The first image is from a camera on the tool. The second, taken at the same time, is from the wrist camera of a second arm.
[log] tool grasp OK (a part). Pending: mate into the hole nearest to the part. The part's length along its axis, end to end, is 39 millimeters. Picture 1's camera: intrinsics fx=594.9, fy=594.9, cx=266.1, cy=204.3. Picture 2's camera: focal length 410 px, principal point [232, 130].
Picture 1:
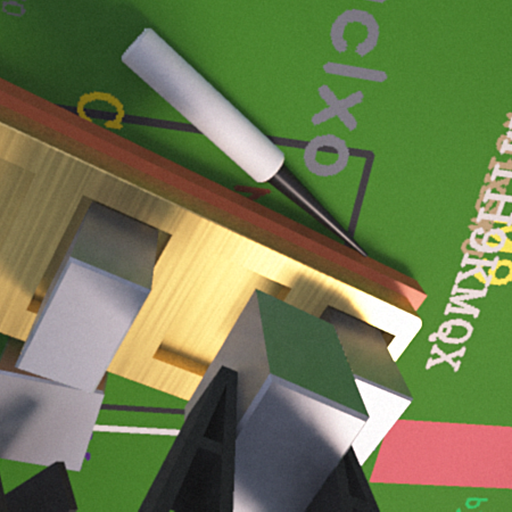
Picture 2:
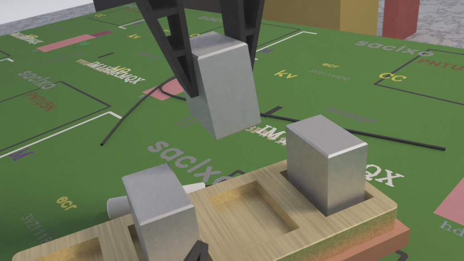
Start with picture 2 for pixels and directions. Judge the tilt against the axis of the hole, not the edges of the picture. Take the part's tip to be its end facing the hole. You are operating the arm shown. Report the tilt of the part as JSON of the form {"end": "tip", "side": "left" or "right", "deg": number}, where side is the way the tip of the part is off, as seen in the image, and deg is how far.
{"end": "tip", "side": "right", "deg": 5}

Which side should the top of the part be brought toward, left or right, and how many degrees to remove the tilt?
Right, 5°

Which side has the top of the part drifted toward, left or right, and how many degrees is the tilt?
Left, 5°

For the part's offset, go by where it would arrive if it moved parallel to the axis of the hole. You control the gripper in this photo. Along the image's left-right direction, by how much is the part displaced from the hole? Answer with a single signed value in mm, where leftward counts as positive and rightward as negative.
+8.7 mm

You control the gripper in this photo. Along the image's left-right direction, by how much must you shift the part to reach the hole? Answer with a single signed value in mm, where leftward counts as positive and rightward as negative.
-8.7 mm

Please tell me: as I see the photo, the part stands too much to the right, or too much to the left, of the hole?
Too much to the left

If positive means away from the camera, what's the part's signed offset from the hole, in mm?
+17.3 mm

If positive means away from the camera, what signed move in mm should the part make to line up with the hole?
-17.3 mm

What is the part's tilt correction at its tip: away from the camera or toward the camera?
The tip needs 2° away from the camera.
